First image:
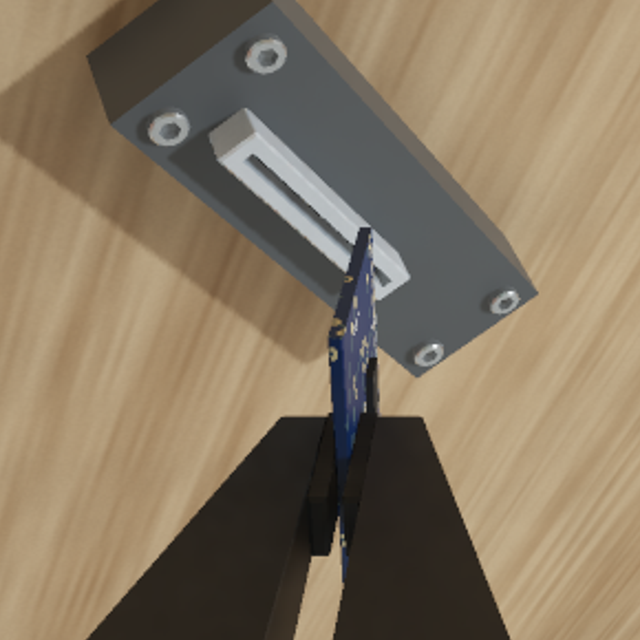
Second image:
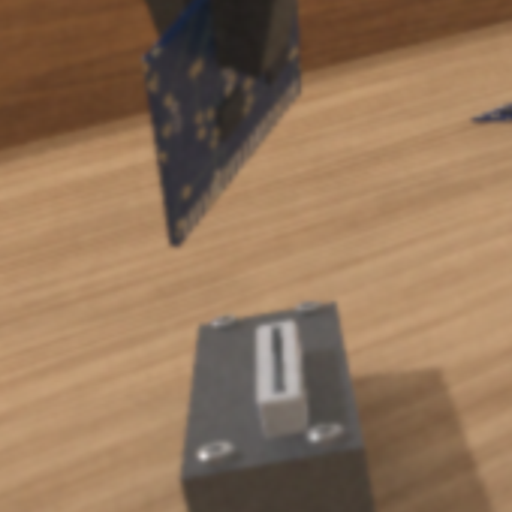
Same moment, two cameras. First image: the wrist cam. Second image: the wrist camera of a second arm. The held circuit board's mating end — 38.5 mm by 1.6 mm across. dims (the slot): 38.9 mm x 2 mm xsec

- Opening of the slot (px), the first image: [323, 225]
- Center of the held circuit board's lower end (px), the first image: [372, 363]
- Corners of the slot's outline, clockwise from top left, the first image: [242, 161], [253, 153], [392, 280], [382, 287]
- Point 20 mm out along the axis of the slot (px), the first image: [366, 318]
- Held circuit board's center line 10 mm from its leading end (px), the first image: [364, 398]
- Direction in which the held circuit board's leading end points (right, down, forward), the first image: [0.00, -0.42, 0.91]
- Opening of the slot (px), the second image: [277, 357]
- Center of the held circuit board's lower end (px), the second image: [238, 166]
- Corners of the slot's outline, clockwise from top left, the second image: [270, 327], [281, 325], [285, 392], [273, 394]
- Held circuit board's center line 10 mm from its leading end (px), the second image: [233, 115]
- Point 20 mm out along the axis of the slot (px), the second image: [254, 239]
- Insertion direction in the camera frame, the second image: [0.14, 0.88, 0.45]
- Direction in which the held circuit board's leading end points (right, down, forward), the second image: [-0.05, 0.52, 0.85]
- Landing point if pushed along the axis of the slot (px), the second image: [278, 369]
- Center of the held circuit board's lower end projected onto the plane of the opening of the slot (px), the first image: [299, 204]
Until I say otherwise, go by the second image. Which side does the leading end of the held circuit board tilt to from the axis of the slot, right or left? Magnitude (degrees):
4.8° left
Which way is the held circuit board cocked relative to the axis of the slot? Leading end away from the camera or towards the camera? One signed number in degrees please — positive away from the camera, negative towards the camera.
+33.4
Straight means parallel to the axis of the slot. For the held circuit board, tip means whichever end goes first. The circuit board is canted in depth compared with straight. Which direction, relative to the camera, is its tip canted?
Away from the camera
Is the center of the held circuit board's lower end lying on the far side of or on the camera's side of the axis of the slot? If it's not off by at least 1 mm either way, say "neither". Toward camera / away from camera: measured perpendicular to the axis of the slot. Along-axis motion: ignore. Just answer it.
Camera's side
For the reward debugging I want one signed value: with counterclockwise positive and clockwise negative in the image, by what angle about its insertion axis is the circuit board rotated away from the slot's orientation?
-33.2°
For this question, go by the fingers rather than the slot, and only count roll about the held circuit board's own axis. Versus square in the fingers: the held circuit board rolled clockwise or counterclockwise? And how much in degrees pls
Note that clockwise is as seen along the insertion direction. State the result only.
0.0°
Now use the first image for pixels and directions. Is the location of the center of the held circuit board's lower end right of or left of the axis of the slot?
Left
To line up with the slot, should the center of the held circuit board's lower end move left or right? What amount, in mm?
2 mm right
